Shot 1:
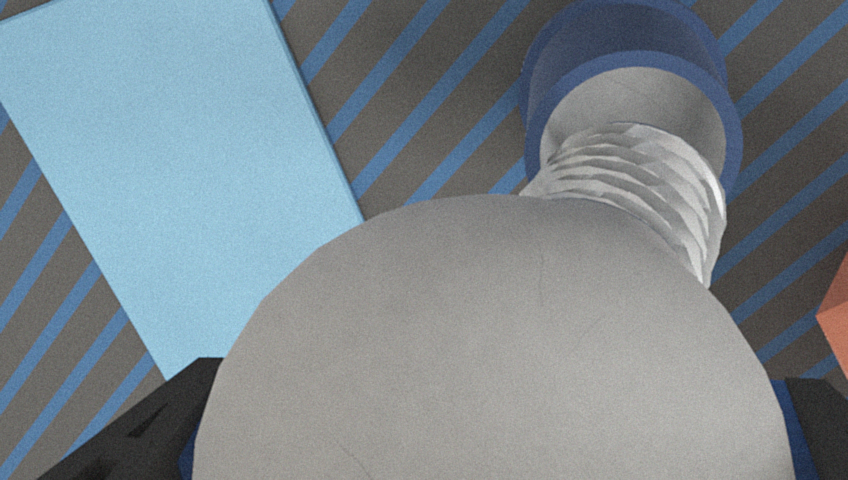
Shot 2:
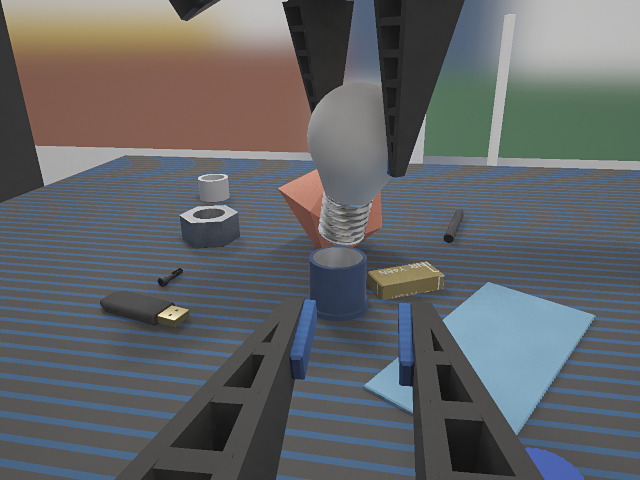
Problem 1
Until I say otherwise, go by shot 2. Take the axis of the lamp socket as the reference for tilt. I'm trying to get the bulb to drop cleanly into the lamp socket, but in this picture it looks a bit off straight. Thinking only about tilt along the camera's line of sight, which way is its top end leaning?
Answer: Toward the camera

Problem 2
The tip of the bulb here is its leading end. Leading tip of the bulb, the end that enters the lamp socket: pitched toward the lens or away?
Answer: Away

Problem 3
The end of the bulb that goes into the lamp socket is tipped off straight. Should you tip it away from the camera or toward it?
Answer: toward

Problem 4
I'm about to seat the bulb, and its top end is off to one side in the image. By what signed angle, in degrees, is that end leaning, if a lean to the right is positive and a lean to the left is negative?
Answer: 9°

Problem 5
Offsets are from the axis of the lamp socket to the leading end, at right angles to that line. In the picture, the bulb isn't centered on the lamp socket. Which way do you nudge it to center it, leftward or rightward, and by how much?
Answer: Leftward, 1.7 mm

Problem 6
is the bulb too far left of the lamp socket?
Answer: no

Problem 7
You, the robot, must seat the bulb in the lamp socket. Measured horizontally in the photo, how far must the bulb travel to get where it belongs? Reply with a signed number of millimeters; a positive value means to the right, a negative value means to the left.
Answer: -1.7 mm
